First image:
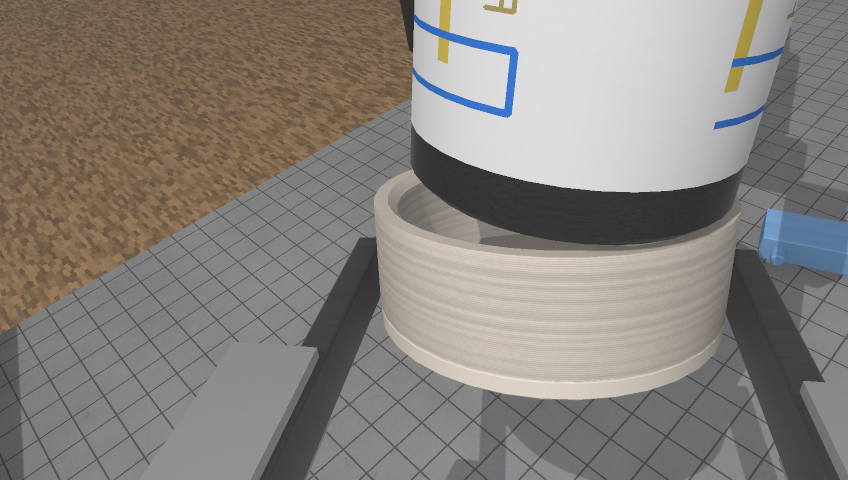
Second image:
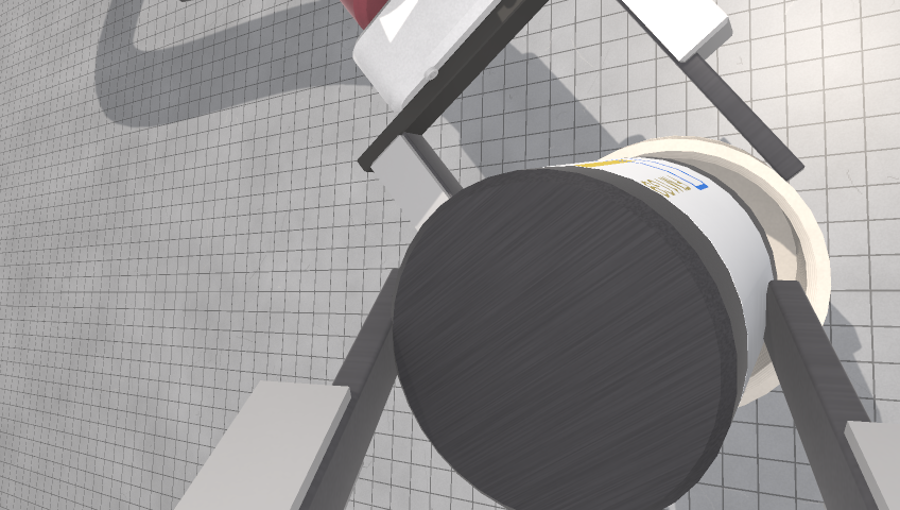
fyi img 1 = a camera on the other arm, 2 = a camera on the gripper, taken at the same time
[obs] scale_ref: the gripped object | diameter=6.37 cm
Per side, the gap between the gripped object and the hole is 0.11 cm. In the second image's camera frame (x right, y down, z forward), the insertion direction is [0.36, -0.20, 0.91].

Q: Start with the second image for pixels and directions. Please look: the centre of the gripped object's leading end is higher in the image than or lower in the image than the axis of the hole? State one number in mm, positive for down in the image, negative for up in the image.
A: -1.8
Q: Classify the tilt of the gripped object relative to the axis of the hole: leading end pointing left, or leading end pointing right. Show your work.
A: Leading end at [642, 279]
50 mm back along its center line: [576, 327]
If it were straight, that would be at [619, 339]
The difference has a component of 44.4 px left
At about 5.24 px/mm, that's 44.4 / 5.24 = 8.5 mm
Its rear end leans asin(8.5 / 50) = 10° that way, so its leading end points right
=> right
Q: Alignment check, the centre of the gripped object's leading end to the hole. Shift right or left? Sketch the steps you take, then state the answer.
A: Leading end at [642, 279], hole at [668, 283]
Gap along the axis ≈ 5.7 mm
Pushed straight in, it lands at [644, 274]
Its miss has a component of 24.8 px left
Scale that way ≈ 3.91 px/mm
Offset = 24.8 / 3.91 = 6.3 mm
=> right
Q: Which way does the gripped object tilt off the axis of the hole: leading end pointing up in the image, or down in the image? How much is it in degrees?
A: 1° down
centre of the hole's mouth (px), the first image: [547, 190]
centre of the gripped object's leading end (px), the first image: [564, 171]
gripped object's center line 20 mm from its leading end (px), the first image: [580, 74]
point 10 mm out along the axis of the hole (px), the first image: [549, 145]
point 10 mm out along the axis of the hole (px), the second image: [666, 292]
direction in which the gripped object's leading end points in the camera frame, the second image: [0.51, -0.16, 0.85]
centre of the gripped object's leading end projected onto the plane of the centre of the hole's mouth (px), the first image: [563, 198]
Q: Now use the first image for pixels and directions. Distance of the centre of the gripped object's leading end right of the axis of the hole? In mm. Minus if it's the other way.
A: 3.4
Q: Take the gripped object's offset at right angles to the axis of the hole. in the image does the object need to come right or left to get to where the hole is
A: left
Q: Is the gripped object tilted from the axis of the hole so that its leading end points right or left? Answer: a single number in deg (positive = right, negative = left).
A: -6
